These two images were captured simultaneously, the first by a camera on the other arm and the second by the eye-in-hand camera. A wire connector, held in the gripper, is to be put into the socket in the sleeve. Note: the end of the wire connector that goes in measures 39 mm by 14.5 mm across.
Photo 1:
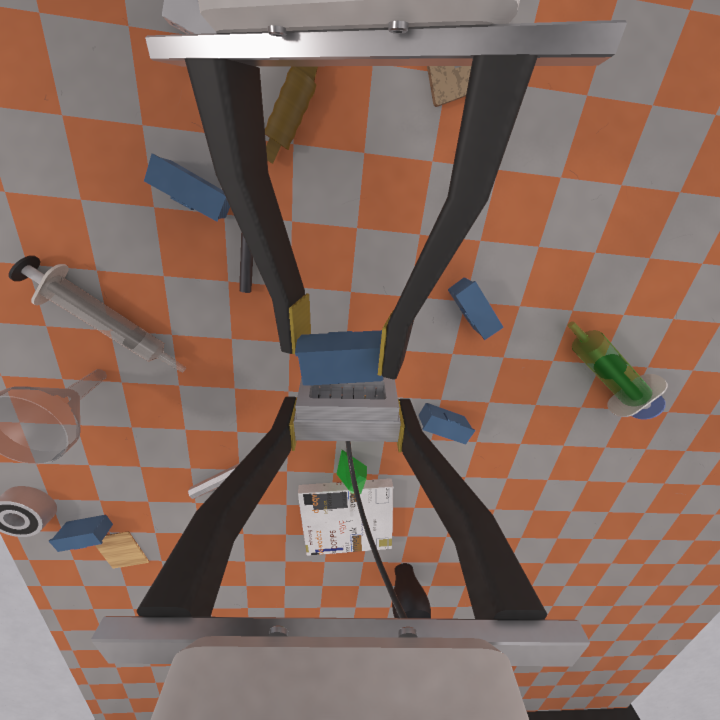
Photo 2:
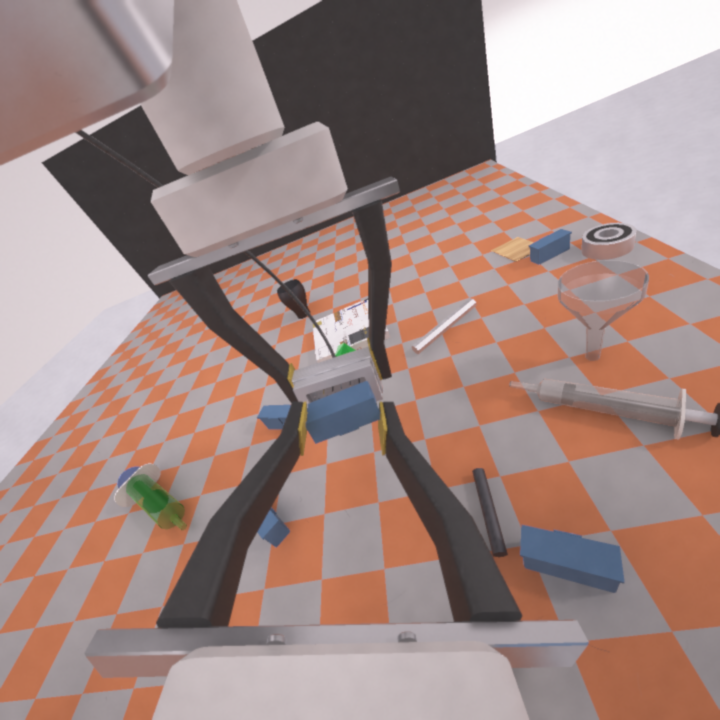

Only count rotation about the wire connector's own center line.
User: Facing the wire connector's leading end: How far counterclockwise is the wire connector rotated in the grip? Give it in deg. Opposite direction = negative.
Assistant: -23
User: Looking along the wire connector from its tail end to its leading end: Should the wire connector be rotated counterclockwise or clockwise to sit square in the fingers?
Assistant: clockwise
